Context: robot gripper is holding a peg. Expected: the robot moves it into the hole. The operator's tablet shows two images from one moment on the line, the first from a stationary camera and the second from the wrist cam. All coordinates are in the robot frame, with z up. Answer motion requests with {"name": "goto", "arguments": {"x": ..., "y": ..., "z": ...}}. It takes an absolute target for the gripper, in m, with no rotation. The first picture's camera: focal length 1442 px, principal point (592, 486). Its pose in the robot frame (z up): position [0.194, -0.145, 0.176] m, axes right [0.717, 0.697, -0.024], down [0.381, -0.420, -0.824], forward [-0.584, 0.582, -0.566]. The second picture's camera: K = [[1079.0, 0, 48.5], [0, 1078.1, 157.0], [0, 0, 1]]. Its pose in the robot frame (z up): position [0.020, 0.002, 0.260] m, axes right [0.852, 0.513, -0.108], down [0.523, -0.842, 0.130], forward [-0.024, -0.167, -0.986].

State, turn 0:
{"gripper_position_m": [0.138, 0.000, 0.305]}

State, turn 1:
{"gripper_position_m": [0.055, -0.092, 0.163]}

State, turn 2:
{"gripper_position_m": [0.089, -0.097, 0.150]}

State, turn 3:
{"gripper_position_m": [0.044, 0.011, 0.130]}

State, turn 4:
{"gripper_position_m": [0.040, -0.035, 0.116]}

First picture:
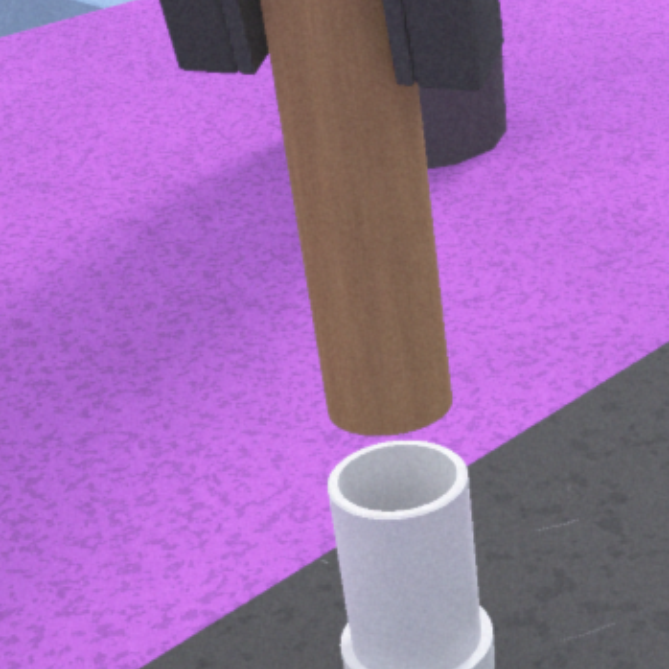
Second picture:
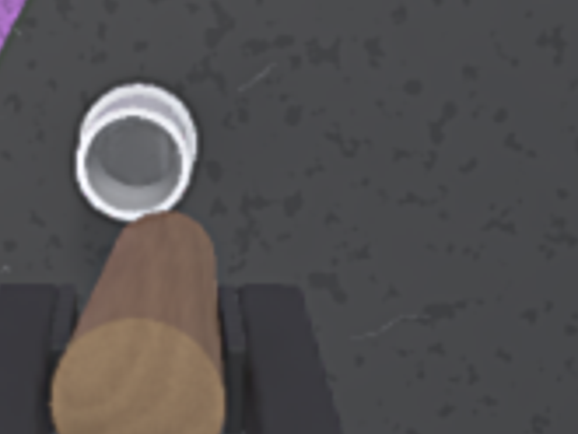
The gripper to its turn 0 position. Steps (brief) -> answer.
Now at [0.040, -0.035, 0.116]
Move by [0.098, 0.035, 0.189]
x: 0.040 + 0.098 = 0.138
y: -0.035 + 0.035 = 0.000
z: 0.116 + 0.189 = 0.305
Answer: {"name": "goto", "arguments": {"x": 0.138, "y": 0.000, "z": 0.305}}

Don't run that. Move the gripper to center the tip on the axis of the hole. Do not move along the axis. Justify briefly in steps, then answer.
Now at [0.040, -0.035, 0.116]
Move by [-0.013, 0.009, 0.000]
x: 0.040 - 0.013 = 0.027
y: -0.035 + 0.009 = -0.026
z: 0.116 + 0.000 = 0.116
Answer: {"name": "goto", "arguments": {"x": 0.027, "y": -0.026, "z": 0.116}}
